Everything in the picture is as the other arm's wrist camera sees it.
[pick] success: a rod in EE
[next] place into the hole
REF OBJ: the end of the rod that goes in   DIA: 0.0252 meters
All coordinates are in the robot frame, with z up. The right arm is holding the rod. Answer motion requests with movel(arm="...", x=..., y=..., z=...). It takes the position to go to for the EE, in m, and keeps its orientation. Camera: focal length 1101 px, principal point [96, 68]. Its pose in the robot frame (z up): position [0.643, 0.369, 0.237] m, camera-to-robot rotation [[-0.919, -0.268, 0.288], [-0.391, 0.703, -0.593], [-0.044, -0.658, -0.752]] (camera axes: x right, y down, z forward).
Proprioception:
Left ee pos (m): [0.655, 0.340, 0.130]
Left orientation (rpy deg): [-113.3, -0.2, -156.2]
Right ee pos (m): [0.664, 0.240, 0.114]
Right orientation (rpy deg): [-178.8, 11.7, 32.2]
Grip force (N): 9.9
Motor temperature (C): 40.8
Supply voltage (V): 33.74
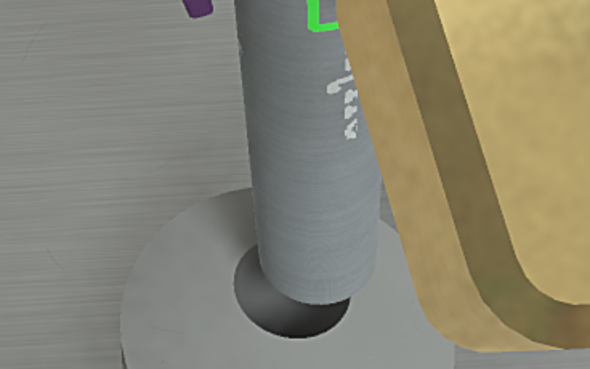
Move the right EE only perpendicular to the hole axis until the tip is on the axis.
movel(arm="right", x=0.668, y=0.242, z=0.114)

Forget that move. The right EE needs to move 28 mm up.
movel(arm="right", x=0.664, y=0.240, z=0.142)
